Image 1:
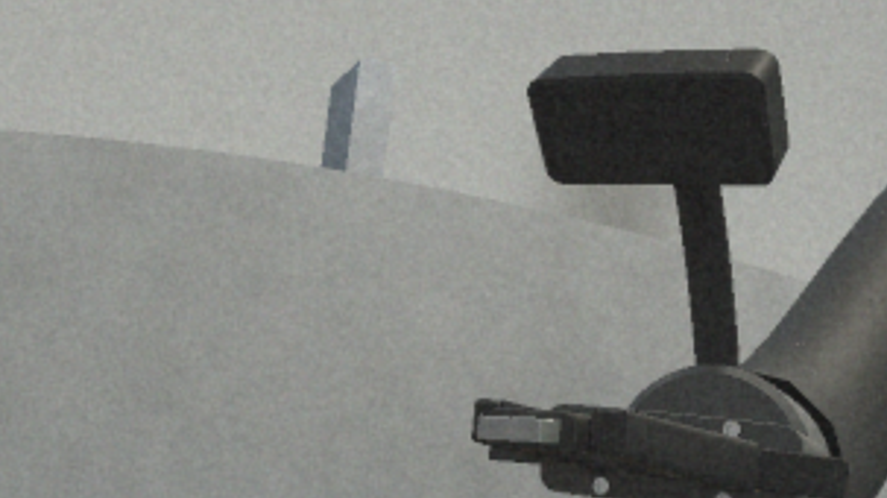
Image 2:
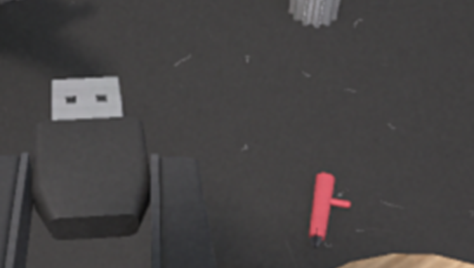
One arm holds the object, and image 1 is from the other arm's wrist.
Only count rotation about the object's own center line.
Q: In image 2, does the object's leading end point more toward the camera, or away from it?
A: Away
